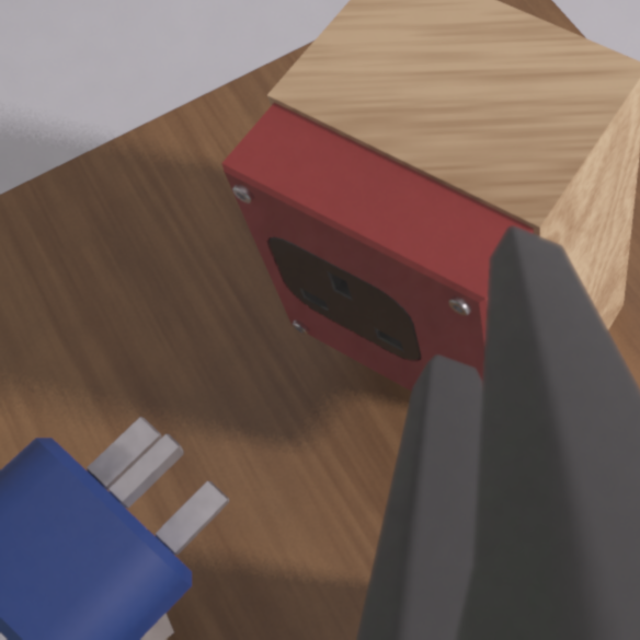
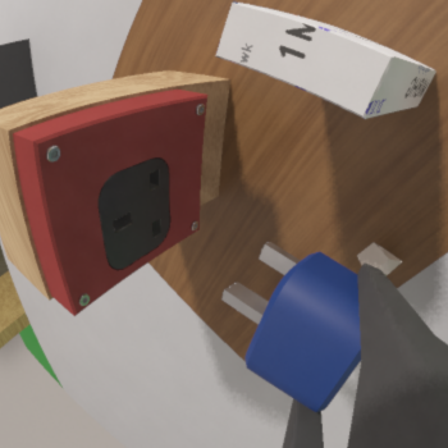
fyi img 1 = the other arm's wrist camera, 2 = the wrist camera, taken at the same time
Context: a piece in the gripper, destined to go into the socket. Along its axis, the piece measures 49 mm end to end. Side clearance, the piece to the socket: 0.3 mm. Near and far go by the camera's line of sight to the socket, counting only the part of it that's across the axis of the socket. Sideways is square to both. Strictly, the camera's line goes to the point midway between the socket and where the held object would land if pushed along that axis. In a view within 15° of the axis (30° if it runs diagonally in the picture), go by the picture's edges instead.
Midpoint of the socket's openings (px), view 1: [345, 301]
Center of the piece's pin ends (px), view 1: [180, 449]
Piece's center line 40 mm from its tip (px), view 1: [37, 589]
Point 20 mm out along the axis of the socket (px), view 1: [294, 369]
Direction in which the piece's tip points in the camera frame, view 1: [0.64, -0.67, 0.38]
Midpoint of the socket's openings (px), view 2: [138, 214]
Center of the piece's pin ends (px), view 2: [240, 282]
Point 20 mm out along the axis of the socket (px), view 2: [172, 231]
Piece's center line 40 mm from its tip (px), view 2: [335, 343]
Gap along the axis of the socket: 47.3 mm
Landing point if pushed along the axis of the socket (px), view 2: [150, 236]
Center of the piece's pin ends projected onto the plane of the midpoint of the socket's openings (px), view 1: [304, 288]
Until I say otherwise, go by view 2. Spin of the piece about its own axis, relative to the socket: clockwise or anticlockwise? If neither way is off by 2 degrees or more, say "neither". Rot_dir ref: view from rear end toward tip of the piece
Clockwise
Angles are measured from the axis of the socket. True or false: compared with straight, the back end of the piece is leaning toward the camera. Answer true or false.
false
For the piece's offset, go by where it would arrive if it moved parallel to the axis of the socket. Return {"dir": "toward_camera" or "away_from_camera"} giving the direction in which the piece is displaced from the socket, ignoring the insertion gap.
{"dir": "away_from_camera"}
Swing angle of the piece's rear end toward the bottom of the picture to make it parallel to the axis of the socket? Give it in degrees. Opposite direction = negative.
-7
